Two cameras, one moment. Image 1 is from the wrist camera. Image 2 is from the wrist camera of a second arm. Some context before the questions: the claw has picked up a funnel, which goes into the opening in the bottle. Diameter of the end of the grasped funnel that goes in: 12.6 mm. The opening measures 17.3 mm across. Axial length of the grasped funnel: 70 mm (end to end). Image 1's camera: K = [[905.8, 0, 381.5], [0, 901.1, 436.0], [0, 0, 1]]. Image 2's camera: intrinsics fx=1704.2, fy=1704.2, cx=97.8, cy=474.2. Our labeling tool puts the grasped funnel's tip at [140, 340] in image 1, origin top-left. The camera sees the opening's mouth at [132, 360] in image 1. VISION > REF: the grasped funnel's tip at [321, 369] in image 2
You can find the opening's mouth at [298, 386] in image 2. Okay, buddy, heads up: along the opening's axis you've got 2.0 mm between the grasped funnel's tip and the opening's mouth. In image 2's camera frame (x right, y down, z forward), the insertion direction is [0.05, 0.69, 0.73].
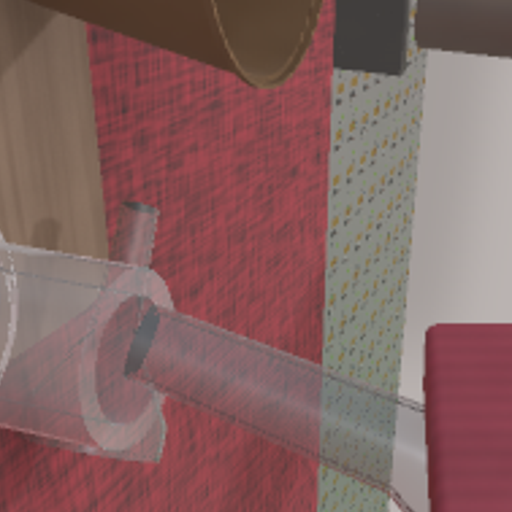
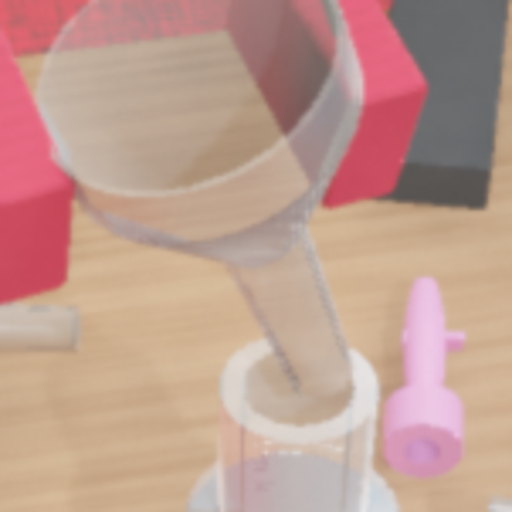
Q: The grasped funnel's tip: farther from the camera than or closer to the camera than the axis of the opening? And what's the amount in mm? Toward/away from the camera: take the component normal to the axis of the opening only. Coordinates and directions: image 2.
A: farther, 2 mm
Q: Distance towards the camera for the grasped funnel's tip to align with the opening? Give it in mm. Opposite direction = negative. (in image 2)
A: 2
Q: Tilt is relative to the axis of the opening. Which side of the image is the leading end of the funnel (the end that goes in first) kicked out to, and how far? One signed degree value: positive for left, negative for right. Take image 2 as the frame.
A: -15°
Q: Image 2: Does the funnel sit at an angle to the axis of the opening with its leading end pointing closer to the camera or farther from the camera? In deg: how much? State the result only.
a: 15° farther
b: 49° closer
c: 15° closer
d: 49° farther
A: a
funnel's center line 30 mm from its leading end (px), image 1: [360, 430]
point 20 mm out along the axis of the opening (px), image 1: [277, 389]
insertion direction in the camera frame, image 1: [-0.96, -0.20, 0.21]
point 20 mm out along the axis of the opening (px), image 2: [303, 287]
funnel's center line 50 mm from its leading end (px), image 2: [231, 168]
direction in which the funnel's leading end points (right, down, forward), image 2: [0.34, 0.47, 0.81]
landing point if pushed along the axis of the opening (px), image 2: [320, 379]
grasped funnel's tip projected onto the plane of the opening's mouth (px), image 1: [126, 337]
